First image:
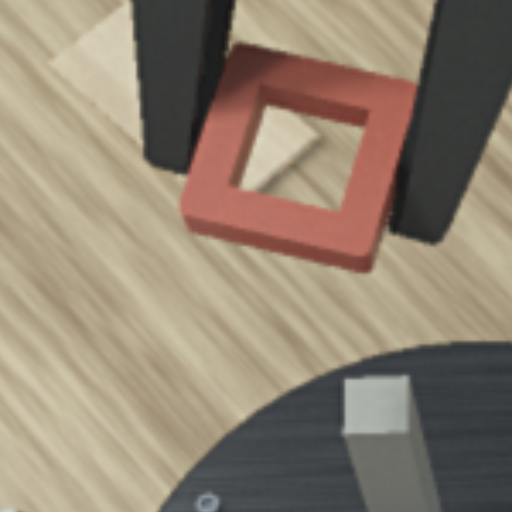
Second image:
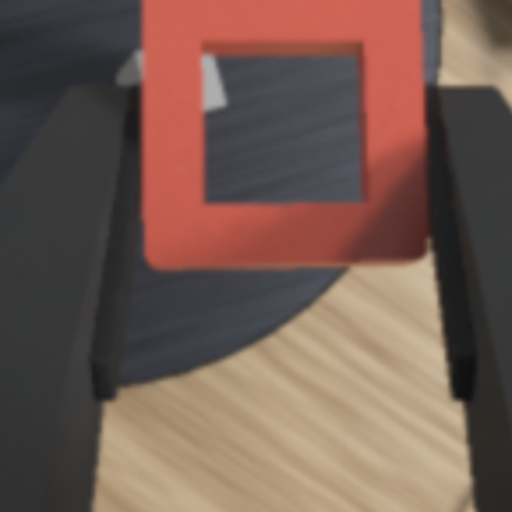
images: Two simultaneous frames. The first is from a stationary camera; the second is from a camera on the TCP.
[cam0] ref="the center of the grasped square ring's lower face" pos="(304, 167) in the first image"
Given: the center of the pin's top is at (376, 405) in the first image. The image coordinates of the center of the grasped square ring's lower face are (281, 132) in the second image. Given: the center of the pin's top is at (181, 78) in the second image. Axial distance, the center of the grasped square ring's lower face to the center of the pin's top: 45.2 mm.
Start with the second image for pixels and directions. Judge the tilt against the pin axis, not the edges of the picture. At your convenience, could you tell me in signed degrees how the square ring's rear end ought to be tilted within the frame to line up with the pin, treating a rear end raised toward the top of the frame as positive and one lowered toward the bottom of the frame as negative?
-9°
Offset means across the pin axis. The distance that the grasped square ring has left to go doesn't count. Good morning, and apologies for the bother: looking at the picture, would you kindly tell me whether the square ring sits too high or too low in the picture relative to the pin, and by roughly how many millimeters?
Too low, by 6.9 mm
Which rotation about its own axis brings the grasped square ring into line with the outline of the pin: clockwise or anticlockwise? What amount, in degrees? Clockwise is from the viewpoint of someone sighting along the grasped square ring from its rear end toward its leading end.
16 degrees anticlockwise
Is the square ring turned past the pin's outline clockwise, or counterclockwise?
clockwise
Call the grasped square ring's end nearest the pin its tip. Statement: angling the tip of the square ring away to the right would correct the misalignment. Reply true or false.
false
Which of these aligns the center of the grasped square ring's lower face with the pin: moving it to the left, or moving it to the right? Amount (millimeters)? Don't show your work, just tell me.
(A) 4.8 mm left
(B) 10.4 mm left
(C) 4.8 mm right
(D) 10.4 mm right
A
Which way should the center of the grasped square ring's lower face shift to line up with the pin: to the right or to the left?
Left
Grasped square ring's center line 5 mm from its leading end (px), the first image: (299, 149)
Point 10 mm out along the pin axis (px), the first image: (366, 368)
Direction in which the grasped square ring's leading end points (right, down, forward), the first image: [0.01, 0.29, 0.96]
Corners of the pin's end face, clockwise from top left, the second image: (135, 52), (206, 32), (226, 104), (155, 124)
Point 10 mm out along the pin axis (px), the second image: (189, 74)
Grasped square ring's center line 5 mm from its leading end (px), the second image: (284, 122)
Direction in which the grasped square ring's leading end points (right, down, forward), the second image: [-0.06, 0.18, 0.98]
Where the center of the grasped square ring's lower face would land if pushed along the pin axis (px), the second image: (221, 137)
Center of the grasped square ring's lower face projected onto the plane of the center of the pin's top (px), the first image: (358, 356)
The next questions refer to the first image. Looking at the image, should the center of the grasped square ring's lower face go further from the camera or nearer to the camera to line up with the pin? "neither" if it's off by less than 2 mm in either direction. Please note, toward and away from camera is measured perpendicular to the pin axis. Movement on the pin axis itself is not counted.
Nearer
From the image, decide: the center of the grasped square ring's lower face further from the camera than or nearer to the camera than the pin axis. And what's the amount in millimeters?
8.4 mm further
